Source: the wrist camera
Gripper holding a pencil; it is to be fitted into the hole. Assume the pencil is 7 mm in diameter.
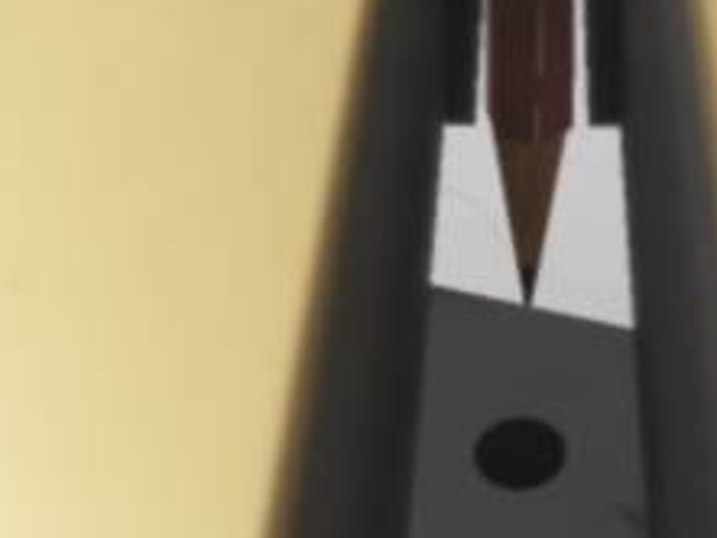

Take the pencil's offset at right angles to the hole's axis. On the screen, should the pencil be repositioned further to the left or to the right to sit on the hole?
It should be repositioned further to the left.
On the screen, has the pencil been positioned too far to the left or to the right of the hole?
It has been positioned too far to the right.
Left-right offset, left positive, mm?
-1.1 mm
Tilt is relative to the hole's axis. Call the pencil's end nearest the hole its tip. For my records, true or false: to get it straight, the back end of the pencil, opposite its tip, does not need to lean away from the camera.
True
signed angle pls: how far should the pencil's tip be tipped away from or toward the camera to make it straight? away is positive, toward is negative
+5°
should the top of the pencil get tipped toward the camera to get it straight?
yes
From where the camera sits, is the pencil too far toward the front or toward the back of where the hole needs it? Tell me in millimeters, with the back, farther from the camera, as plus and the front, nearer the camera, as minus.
+2.6 mm
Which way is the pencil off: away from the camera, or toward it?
away
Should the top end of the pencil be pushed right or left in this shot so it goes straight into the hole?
Left.
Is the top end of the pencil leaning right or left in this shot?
Right.
